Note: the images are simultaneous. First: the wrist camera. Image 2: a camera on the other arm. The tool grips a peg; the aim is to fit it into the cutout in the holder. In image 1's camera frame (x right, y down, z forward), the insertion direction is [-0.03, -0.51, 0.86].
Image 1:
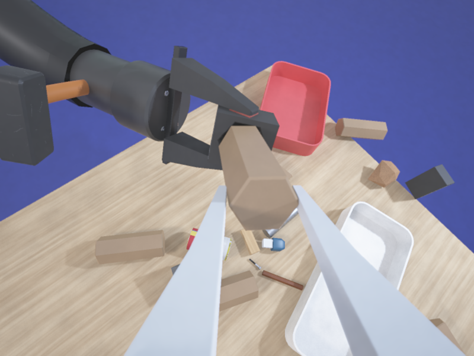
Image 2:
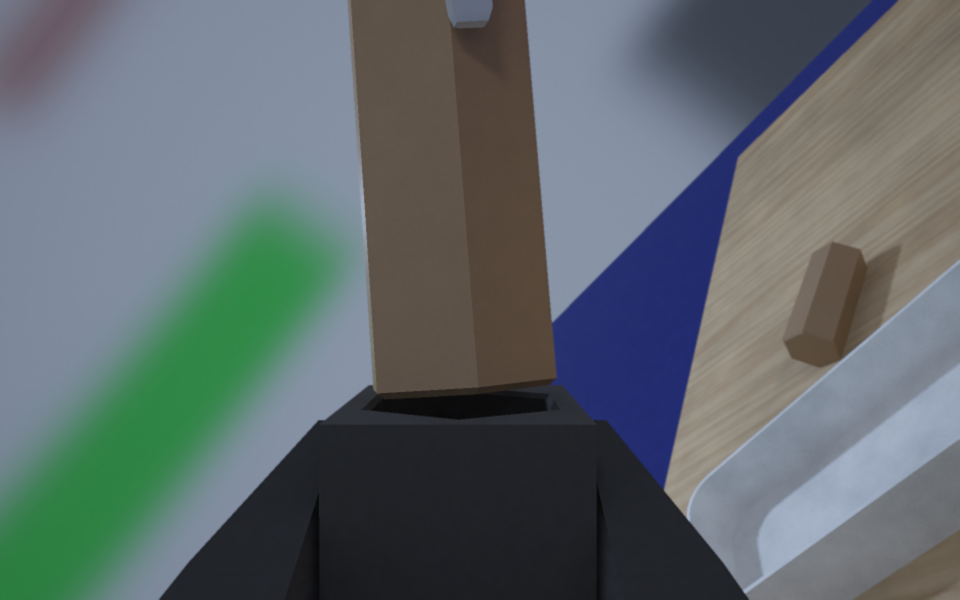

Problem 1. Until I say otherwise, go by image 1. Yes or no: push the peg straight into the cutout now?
No. Swing the peg's back end 6 deg left and 3 deg farther from the camera, pivoting on its tip. Twist it 11 deg clockwise, as seen from its back end. Then push it straight in.
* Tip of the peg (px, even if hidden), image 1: (242, 145)
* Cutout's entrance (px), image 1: (242, 144)
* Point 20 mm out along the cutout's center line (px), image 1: (243, 155)
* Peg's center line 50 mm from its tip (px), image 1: (252, 172)
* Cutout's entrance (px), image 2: (462, 401)
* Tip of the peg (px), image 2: (461, 390)
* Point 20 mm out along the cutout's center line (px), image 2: (462, 299)
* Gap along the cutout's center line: 2.2 mm
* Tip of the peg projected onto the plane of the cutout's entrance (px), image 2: (461, 401)
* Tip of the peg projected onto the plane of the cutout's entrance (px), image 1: (242, 144)
